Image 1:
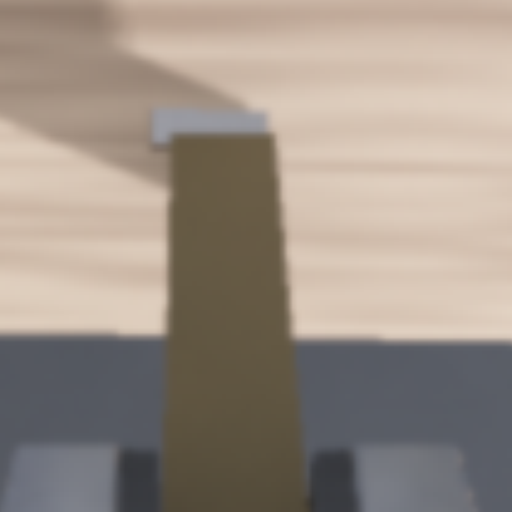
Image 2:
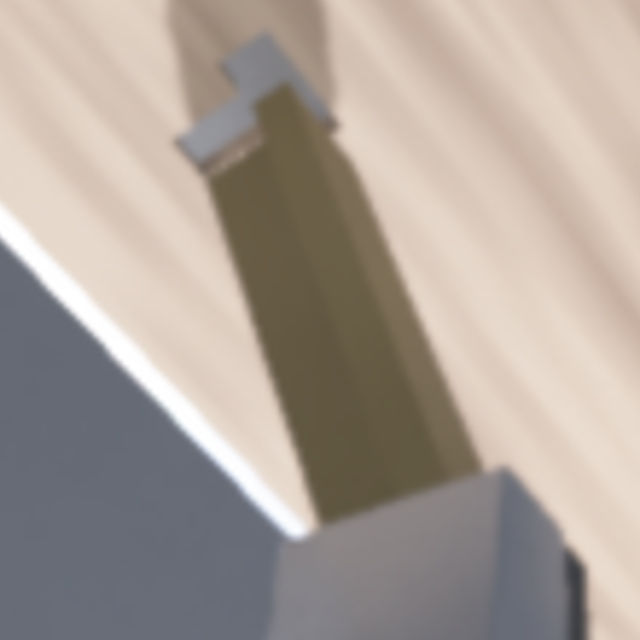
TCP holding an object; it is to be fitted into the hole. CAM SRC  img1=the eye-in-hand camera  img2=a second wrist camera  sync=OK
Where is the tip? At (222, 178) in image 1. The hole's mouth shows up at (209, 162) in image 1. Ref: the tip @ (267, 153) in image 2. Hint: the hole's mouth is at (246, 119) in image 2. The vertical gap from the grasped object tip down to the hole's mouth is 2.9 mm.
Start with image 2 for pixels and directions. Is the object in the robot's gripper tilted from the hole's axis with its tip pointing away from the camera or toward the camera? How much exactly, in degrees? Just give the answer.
Toward, 2 degrees
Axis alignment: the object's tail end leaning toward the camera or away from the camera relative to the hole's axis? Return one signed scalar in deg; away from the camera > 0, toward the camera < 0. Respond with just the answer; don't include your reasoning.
2
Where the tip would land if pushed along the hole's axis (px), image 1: (223, 161)
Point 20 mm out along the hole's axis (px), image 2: (316, 297)
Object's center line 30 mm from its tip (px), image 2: (384, 469)
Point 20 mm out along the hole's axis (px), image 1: (201, 290)
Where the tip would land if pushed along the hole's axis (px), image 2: (257, 130)
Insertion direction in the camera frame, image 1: [0.04, -0.41, 0.91]
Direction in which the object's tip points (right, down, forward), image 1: [0.00, -0.44, 0.90]
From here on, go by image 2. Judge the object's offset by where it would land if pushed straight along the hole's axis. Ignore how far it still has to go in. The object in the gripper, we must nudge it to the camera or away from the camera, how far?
To the camera, 1.0 mm.
